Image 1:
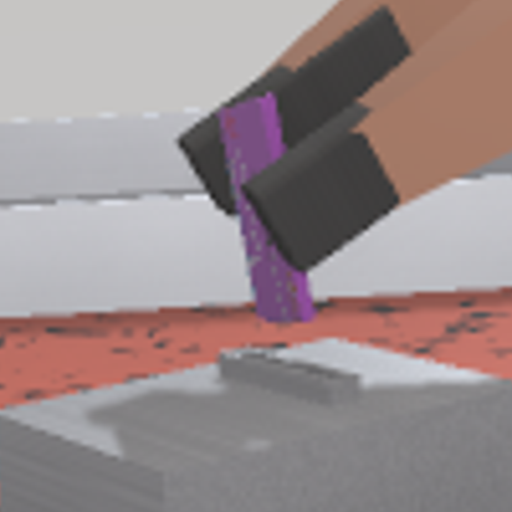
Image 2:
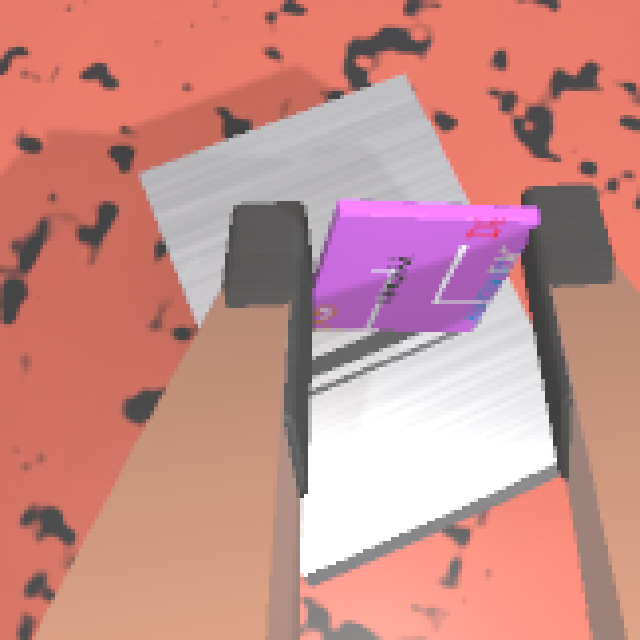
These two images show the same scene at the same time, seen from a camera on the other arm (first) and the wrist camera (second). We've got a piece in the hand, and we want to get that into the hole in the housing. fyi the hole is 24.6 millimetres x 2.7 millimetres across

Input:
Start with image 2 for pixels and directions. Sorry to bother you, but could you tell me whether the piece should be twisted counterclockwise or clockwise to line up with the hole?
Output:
Counterclockwise
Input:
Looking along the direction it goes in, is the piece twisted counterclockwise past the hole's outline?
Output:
No.
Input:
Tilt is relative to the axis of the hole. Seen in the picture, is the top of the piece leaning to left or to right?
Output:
right
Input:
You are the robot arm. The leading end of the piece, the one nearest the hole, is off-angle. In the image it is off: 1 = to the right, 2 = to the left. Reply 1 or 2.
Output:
2
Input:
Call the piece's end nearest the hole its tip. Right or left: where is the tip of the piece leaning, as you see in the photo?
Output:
left
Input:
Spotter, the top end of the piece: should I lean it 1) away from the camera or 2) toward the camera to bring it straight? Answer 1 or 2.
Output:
2
